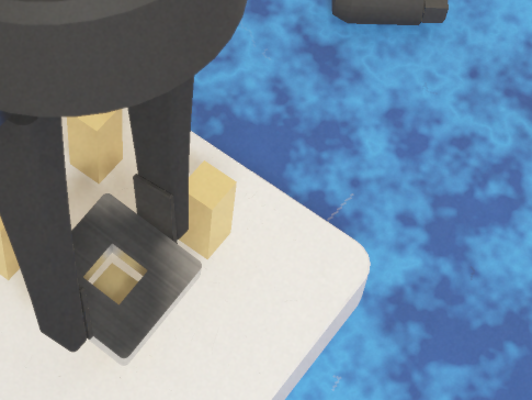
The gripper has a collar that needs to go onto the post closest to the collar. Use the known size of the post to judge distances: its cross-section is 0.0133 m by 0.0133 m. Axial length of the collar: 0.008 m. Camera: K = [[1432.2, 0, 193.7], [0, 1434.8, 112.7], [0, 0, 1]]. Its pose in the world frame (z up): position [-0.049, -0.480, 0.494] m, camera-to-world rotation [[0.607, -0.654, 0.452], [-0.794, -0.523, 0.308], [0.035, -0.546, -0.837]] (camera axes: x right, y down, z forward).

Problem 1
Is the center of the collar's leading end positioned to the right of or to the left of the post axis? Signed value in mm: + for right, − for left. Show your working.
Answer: Leading end at [115, 282], post at [115, 289]
Gap along the axis ≈ 5.3 mm
Pushed straight on, it lands at [115, 290]
Its miss has a component of 0.6 px right
Scale that way ≈ 3.24 px/mm
Offset = 0.6 / 3.24 = 0.2 mm
Answer: 0.2

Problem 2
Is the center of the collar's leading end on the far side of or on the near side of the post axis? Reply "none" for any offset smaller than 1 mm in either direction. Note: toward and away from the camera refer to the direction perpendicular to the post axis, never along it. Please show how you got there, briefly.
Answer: Leading end at [115, 282], post at [115, 289]
Gap along the axis ≈ 5.3 mm
Pushed straight on, it lands at [115, 290]
Its miss has a component of 0.5 px to the near side
Scale that way ≈ 2.93 px/mm
Offset = 0.5 / 2.93 = 0.2 mm
Answer: none

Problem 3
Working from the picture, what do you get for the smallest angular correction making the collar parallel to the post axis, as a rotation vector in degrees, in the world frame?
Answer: [-5, 5, 0]

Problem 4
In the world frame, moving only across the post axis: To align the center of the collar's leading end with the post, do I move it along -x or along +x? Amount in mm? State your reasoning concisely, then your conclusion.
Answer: Move right ≈ -0.2 mm, along [0.65, -0.76, 0.00]
Move to the far side ≈ 0.2 mm, along [0.76, 0.65, 0.00]
x: -0.2 × 0.65 + 0.2 × 0.76 = 0.0 mm
Answer: 0.0 mm

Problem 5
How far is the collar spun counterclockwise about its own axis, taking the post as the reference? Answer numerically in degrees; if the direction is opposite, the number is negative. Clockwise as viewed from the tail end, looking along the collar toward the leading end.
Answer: 0

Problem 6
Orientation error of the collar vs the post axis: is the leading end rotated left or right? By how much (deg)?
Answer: 1° left

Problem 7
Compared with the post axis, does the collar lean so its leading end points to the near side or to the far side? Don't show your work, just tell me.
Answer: Far side

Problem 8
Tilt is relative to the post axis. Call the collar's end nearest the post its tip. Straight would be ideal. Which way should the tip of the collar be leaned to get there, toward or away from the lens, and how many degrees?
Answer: Toward the lens, 8°

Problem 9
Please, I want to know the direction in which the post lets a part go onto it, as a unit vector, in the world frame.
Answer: [0.00, 0.00, -1.00]
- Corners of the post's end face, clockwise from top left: [111, 262], [145, 286], [118, 317], [84, 292]
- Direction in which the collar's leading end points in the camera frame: [-0.05, 0.43, 0.90]
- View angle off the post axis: 26°
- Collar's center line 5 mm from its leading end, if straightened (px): [115, 275]
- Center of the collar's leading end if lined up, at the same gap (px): [114, 282]
